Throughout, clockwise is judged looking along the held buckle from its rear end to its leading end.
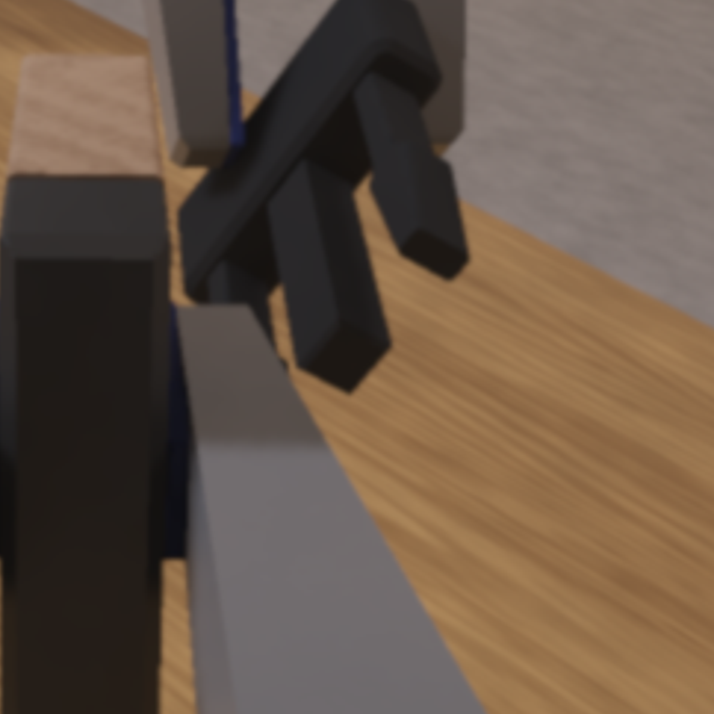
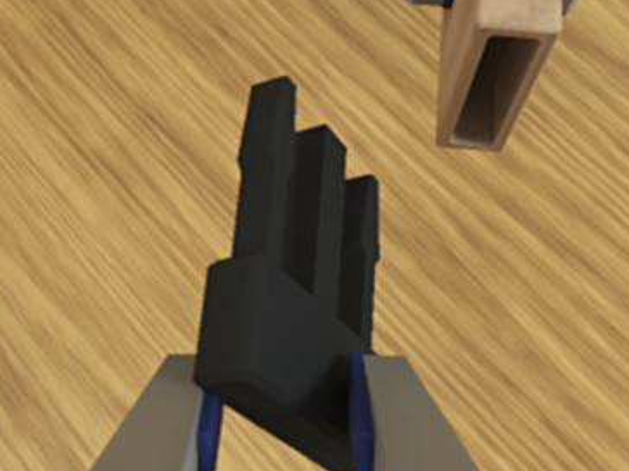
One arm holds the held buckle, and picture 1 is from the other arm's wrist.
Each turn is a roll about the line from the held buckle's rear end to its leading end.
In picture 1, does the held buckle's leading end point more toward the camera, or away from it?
toward

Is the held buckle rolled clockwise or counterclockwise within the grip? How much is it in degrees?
counterclockwise, 30°
